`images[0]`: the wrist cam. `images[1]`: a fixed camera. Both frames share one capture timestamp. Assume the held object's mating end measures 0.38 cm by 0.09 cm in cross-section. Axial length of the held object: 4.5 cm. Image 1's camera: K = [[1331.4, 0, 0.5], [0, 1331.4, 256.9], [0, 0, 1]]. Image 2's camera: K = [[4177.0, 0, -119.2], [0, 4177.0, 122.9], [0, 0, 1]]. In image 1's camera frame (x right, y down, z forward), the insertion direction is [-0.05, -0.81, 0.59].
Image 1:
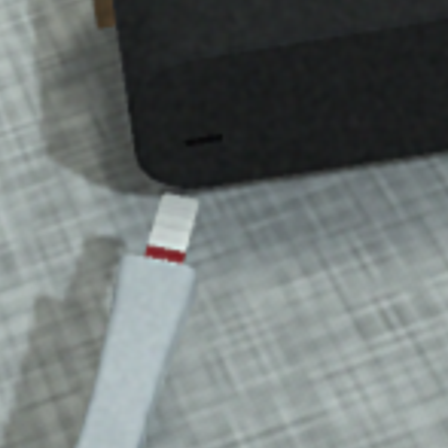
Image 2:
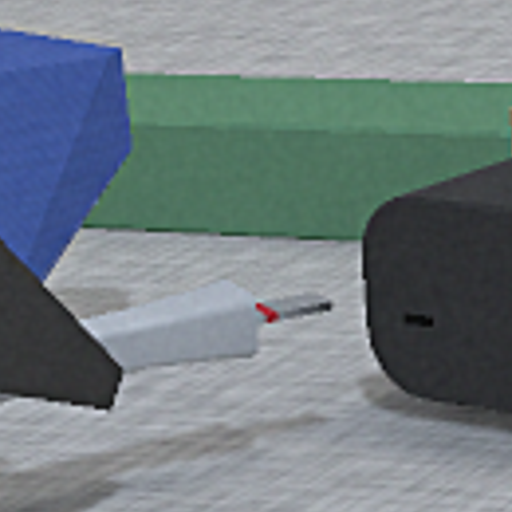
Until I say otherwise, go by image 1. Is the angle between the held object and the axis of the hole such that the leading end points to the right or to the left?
Right

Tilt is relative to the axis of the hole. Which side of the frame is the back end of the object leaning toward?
Left

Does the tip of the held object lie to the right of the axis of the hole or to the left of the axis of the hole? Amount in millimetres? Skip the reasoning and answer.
3.3 mm left

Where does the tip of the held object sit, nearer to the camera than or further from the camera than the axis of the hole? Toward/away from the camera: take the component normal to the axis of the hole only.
Nearer

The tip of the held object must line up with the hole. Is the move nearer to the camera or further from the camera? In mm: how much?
4.4 mm further
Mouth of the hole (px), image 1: [203, 140]
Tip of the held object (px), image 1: [181, 198]
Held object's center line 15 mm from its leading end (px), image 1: [145, 321]
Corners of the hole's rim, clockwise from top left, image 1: [184, 139], [222, 134], [222, 141], [185, 146]
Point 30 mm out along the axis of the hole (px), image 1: [248, 380]
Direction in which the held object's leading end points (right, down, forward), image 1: [0.30, -0.81, 0.51]
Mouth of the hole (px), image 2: [418, 320]
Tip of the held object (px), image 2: [324, 300]
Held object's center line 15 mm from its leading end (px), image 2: [197, 326]
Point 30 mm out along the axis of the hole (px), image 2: [231, 390]
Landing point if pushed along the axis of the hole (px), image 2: [389, 277]
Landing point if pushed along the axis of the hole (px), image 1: [168, 119]

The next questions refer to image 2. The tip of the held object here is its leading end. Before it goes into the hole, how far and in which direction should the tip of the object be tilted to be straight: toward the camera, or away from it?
19.3° away from the camera

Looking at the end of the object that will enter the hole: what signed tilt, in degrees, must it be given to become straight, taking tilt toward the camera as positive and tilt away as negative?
-19.3°

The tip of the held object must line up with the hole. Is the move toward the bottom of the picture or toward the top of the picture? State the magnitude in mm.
5.3 mm down
